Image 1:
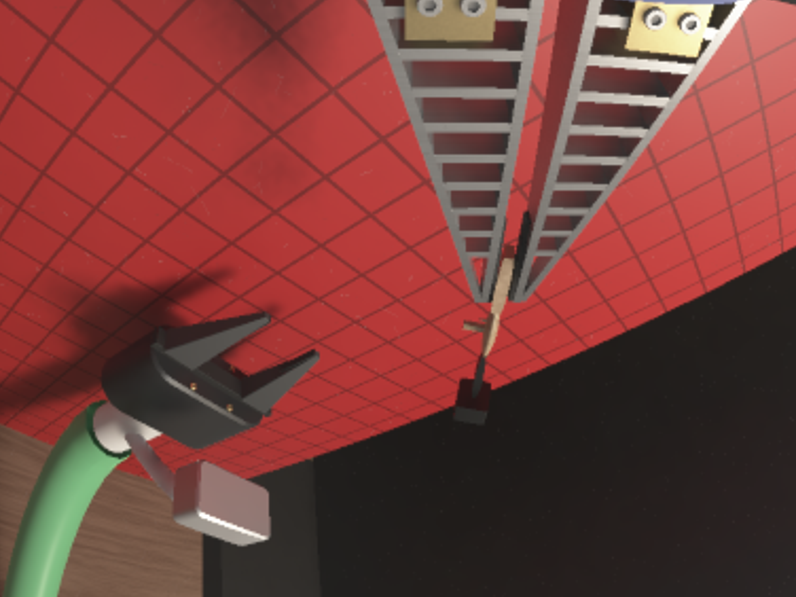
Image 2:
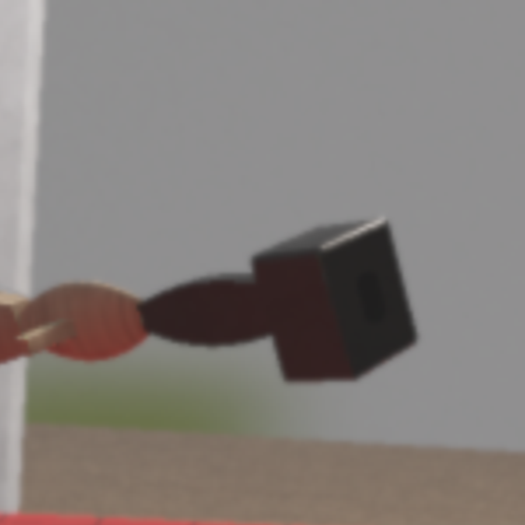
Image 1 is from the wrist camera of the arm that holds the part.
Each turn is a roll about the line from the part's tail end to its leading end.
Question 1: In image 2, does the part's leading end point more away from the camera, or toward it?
toward

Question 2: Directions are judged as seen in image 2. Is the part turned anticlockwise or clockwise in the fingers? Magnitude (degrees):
anticlockwise, 12°
